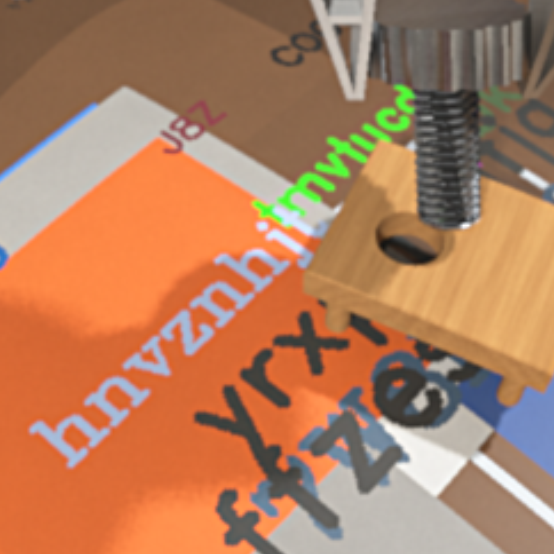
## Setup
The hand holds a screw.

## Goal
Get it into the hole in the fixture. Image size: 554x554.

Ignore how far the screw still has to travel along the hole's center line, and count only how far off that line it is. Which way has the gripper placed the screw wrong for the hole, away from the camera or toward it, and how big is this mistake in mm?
Away from the camera, 2.7 mm.

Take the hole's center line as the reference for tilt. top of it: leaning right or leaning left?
left

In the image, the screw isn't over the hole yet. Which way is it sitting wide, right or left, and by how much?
Right, 6.2 mm

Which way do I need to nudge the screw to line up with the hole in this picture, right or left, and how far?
Left, 6.2 mm

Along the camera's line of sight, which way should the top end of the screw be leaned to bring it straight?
Toward the camera
